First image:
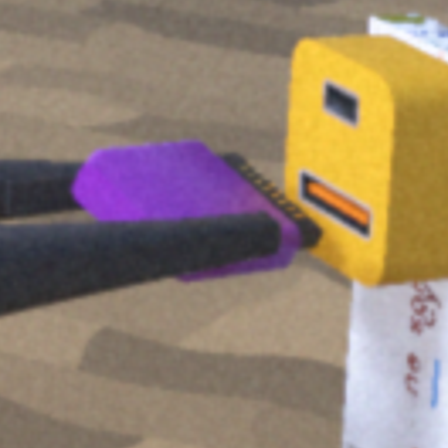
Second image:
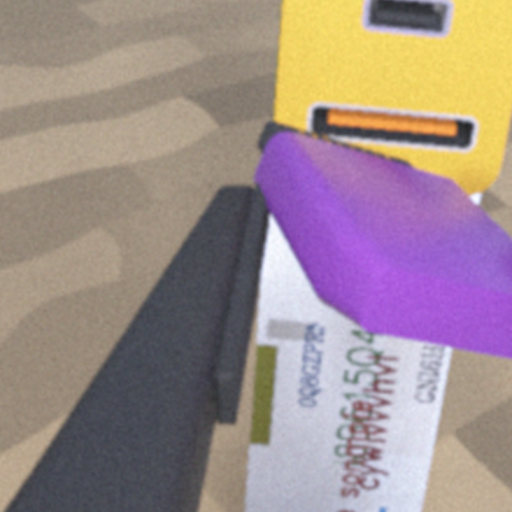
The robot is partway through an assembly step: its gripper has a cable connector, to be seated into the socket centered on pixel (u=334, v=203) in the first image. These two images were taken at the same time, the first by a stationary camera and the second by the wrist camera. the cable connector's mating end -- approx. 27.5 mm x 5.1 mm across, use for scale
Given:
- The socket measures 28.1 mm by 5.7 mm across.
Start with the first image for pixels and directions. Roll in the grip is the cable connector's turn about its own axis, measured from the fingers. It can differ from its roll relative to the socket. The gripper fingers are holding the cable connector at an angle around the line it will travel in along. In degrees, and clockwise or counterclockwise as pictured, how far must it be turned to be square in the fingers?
24 degrees, counterclockwise
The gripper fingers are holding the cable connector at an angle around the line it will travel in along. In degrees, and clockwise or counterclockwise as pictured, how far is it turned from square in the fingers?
24 degrees, clockwise
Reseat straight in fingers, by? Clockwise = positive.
-24°
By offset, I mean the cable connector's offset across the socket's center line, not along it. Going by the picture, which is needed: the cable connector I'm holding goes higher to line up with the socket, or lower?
lower
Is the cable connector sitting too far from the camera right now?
Yes
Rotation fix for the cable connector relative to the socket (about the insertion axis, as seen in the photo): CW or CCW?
CCW
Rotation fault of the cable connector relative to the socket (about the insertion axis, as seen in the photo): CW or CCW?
CW
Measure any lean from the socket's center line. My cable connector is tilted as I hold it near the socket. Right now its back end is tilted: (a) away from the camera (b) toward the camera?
b
